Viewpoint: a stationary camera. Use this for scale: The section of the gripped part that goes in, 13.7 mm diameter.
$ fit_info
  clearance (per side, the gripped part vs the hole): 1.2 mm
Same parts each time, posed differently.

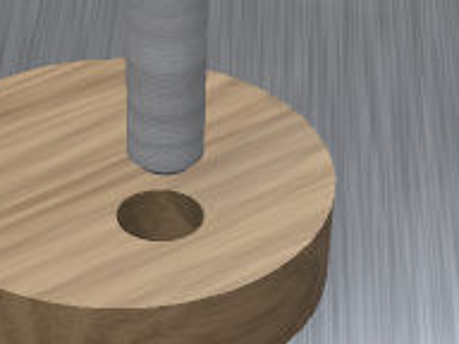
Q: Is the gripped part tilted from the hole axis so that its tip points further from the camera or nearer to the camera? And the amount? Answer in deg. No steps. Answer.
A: 0.0°
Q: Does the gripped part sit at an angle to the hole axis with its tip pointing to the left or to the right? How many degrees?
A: right, 0.4°
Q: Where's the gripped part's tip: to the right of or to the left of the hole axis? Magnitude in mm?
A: right, 0.8 mm
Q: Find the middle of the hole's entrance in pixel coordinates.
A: [160, 215]

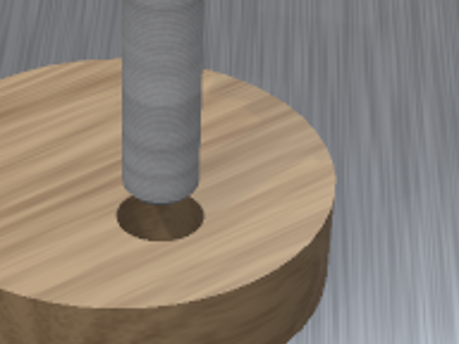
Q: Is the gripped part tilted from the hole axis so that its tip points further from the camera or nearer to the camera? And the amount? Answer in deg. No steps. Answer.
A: 0.0°
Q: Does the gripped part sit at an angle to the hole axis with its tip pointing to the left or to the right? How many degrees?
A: 0.0°
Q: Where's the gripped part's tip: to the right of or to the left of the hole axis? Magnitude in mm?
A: 0.0 mm
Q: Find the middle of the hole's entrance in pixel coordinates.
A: [160, 215]

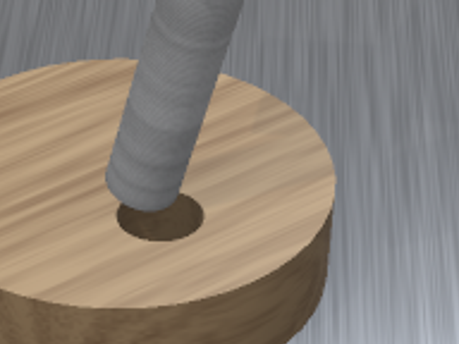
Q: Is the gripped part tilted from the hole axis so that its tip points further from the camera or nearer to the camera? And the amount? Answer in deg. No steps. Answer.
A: further, 10.2°
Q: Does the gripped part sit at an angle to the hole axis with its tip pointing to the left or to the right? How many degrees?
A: left, 13.0°
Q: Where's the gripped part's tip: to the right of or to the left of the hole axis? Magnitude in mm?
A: left, 3.8 mm
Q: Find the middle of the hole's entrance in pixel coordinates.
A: [160, 215]

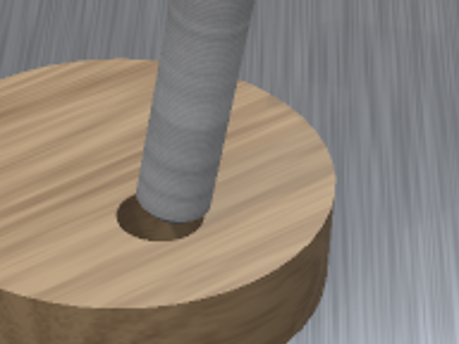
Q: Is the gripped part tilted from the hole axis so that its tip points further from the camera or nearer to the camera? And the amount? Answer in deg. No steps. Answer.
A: further, 1.4°
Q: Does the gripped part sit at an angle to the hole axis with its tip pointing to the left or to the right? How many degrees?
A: left, 8.4°
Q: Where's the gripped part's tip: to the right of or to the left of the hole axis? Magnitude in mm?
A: right, 2.1 mm
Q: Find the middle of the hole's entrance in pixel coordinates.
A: [160, 215]

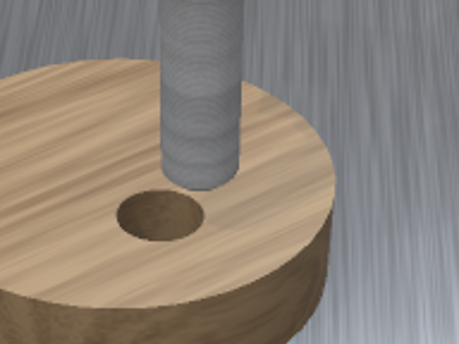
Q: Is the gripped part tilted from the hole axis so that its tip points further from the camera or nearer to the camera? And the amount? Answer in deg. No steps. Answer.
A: further, 5.1°
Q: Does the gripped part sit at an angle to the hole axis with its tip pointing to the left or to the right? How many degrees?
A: right, 1.1°
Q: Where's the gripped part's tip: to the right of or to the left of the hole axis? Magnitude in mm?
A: right, 6.9 mm
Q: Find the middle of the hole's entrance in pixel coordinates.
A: [160, 215]
